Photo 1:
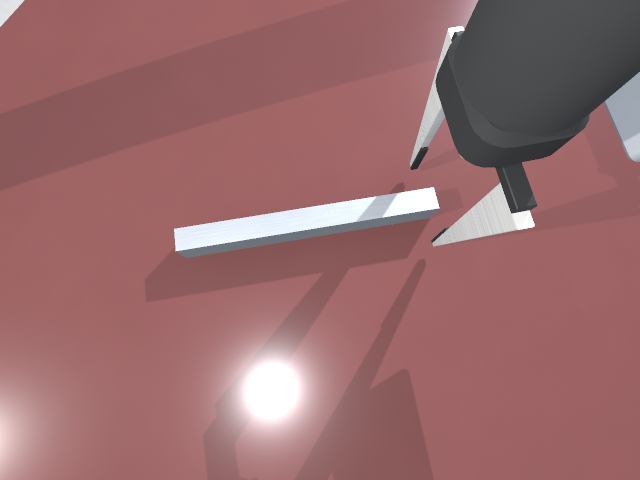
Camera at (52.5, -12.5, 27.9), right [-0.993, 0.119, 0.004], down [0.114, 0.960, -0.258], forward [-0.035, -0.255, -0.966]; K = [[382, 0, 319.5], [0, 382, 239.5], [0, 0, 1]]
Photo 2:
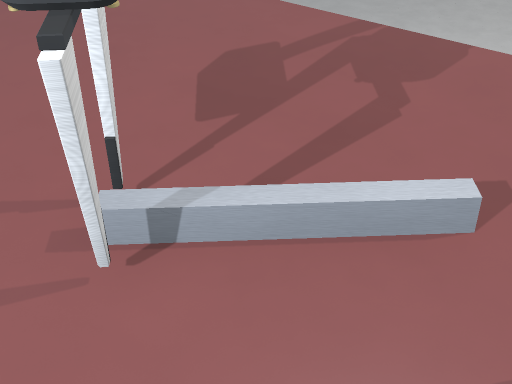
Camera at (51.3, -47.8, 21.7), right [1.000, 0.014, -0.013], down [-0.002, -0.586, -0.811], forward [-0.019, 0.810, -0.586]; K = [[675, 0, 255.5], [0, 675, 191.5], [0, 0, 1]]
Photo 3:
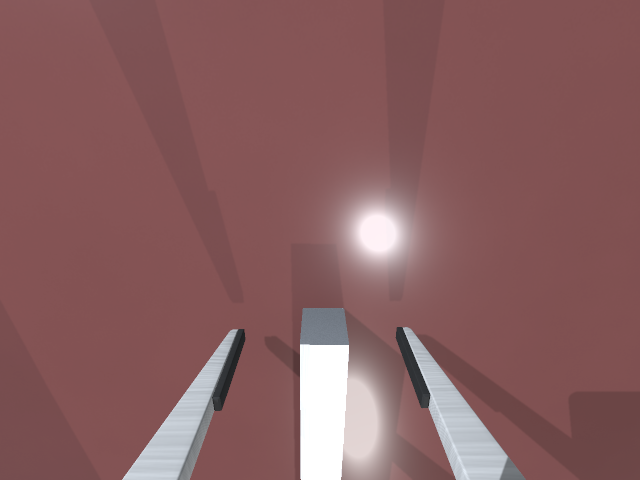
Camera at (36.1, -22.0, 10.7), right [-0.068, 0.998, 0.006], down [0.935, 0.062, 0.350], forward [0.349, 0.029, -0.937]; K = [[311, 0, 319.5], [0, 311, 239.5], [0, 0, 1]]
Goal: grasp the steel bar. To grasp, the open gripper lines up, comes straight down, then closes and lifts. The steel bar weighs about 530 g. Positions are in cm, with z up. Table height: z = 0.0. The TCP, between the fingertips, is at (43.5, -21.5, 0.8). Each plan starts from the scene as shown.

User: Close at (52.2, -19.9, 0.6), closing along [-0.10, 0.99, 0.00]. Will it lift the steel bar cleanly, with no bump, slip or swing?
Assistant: Yes

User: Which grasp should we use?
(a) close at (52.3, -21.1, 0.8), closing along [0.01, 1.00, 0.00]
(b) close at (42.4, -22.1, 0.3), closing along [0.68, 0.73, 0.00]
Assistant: (a)

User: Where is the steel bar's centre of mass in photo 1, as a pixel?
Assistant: (308, 223)
